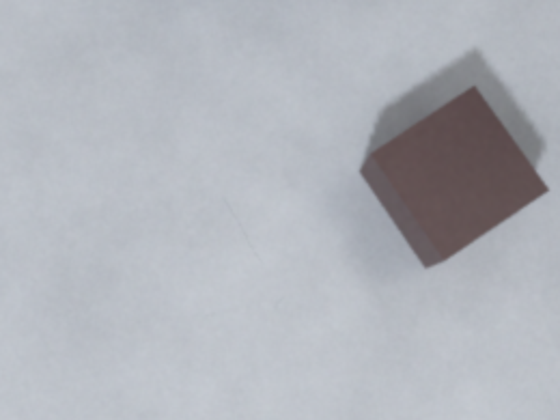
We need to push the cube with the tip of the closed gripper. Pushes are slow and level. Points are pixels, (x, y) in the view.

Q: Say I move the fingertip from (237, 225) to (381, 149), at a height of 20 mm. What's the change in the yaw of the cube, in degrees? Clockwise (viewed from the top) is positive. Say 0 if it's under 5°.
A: 18
